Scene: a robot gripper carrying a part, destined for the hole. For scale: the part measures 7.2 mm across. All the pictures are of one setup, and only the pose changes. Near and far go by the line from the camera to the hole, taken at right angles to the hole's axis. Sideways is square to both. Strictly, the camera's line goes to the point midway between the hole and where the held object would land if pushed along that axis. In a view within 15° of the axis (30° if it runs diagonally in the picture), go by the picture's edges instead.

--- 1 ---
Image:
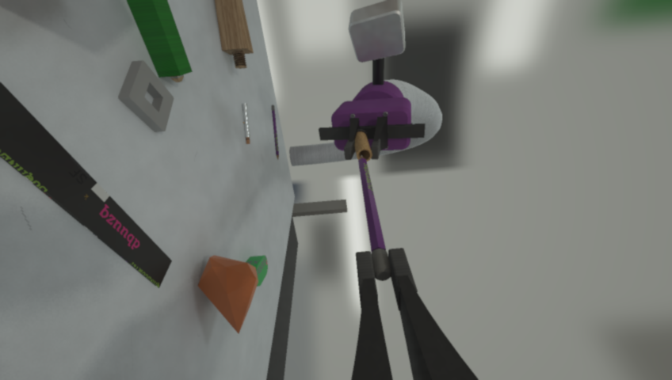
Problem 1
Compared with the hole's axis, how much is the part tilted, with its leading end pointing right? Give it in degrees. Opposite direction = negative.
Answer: 0.9
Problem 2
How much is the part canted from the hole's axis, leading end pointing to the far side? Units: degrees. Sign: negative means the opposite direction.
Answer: 2.3
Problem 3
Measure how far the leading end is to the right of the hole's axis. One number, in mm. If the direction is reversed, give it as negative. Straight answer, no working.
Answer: -2.6
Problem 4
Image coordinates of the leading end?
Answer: (361, 156)
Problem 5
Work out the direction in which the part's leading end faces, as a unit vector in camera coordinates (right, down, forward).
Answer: [0.02, -0.49, 0.87]

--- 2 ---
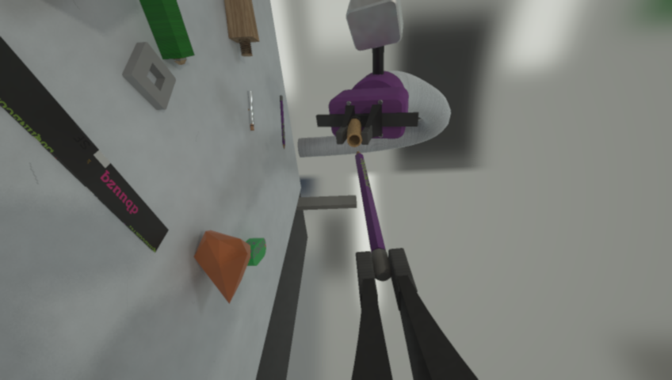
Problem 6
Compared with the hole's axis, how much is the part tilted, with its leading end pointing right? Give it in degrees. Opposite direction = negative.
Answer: -3.7
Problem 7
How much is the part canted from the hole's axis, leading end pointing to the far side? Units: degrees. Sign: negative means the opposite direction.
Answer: 0.3
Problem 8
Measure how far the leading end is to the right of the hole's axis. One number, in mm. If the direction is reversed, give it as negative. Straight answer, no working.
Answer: 2.7
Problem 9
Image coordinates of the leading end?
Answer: (357, 150)
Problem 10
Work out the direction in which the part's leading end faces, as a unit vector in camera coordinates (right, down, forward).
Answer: [0.00, -0.53, 0.85]

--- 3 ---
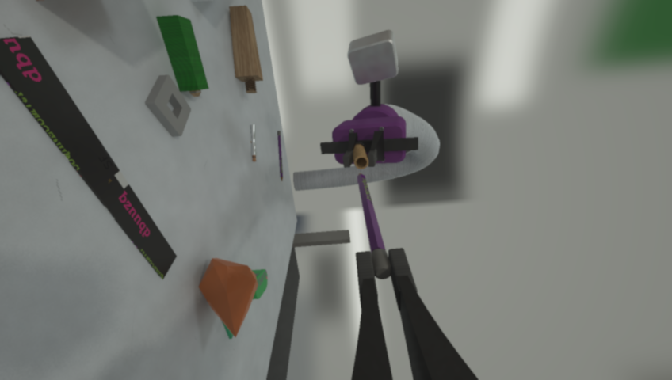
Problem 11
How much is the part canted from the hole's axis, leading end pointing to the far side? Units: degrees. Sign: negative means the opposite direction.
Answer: 2.1
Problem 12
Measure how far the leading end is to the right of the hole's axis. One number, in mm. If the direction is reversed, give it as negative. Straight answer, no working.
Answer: -3.5
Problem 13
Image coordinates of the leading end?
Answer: (359, 173)
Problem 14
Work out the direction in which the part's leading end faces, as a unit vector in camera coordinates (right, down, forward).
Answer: [0.02, -0.37, 0.93]

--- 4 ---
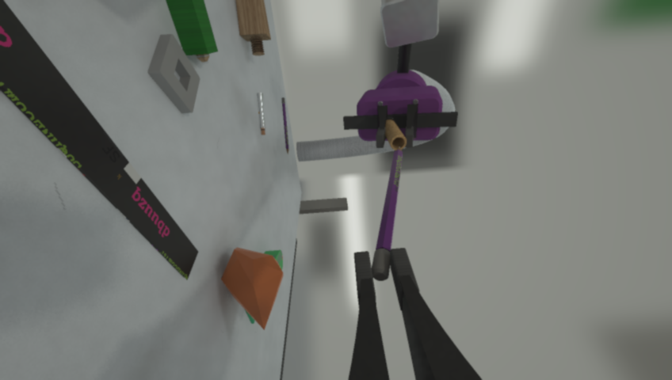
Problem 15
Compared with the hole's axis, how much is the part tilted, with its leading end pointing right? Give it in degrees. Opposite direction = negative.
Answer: 14.2
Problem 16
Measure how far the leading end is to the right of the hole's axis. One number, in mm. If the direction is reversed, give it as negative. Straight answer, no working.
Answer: -0.9
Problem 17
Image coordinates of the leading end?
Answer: (399, 147)
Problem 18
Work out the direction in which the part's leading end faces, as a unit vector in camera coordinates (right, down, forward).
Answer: [0.27, -0.54, 0.80]
